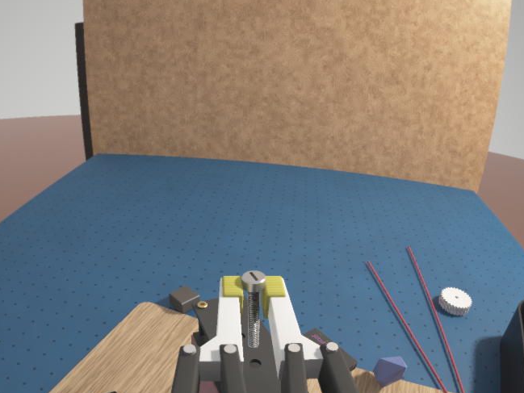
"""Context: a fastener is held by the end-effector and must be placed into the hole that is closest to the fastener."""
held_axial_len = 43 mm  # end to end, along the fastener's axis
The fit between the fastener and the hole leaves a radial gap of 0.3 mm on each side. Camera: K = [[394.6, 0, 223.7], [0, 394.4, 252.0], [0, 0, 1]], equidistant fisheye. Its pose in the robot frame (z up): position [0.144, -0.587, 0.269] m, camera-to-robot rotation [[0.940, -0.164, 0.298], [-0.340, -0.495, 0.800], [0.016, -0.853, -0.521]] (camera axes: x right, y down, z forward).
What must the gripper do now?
Tilt the fastener's top 3 degrees right and 2 degrees closer to the camera, pivoting on its tip. Shift the fastener 1.7 mm right and 1.9 mm closer to the camera. Then guide it straight in.

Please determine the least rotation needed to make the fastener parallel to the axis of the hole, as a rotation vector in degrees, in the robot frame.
[4, 2, 0]

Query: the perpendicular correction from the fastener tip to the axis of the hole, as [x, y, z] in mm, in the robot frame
[0.7, -2.5, 0.0]

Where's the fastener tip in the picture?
(253, 344)

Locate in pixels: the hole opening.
(255, 363)

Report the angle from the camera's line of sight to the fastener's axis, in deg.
48

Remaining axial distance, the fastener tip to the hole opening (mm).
12.2 mm
